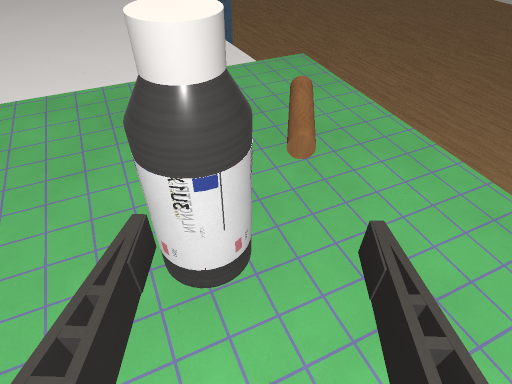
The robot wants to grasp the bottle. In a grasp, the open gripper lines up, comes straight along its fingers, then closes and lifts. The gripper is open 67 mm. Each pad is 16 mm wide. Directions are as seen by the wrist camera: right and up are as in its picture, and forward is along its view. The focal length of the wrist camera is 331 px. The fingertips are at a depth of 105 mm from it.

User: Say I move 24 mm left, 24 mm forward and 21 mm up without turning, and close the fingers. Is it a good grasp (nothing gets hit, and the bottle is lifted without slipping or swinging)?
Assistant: Yes

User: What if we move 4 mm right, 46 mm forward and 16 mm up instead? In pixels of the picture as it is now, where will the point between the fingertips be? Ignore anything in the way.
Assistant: (266, 185)

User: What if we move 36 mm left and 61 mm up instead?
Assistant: (142, 43)
